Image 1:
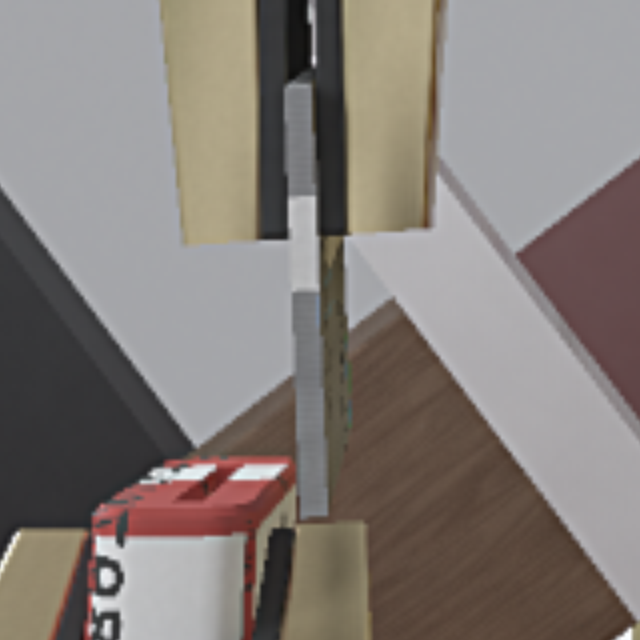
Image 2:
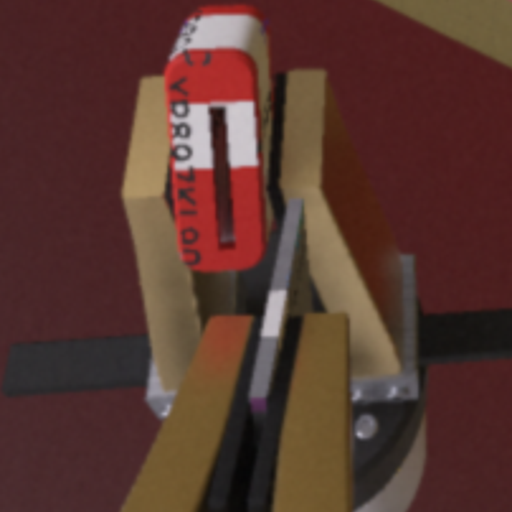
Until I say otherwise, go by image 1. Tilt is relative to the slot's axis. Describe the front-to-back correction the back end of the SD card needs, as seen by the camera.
Leaning away from the camera
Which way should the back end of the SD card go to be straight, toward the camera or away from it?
Away from the camera, by 9°.
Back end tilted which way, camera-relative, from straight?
Toward the camera.
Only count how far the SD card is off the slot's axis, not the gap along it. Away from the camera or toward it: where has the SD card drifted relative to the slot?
Toward it
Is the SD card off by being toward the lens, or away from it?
Toward the lens, 14.0 mm.
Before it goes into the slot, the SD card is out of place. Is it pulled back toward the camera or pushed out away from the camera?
Pulled back
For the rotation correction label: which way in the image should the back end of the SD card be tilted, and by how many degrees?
Right, 4°
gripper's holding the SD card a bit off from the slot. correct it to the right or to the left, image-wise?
to the left
